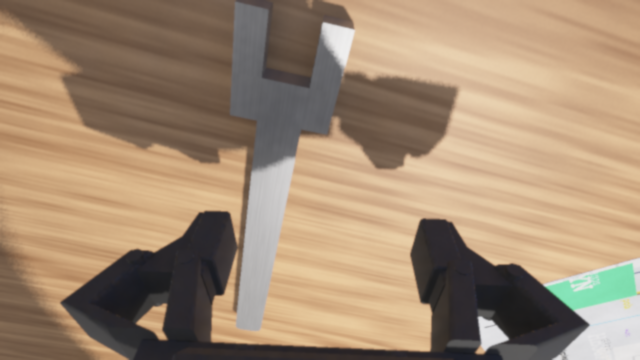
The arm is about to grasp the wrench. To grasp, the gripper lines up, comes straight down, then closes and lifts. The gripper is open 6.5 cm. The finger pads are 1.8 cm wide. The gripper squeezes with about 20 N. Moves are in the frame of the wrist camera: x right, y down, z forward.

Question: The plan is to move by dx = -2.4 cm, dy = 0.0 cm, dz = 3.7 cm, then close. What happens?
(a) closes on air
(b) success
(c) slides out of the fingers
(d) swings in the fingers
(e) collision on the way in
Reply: b
